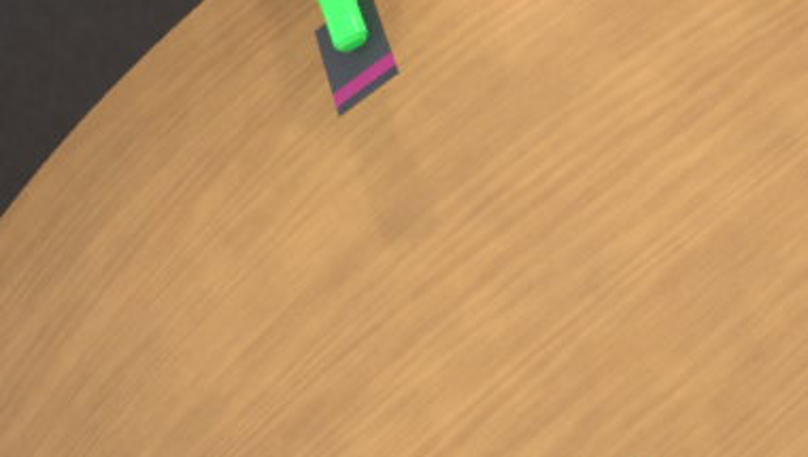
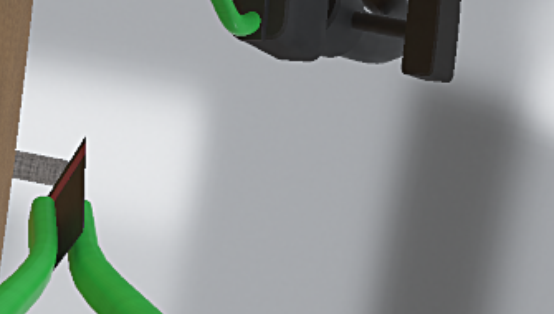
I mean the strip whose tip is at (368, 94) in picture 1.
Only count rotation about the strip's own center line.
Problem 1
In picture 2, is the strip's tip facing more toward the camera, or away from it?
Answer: Away
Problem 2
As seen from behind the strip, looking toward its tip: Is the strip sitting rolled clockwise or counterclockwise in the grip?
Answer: Clockwise
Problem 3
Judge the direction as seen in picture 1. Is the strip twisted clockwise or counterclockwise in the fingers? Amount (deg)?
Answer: Counterclockwise, 17°
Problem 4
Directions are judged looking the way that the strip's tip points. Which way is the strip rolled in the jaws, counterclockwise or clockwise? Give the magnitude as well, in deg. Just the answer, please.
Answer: Clockwise, 17°
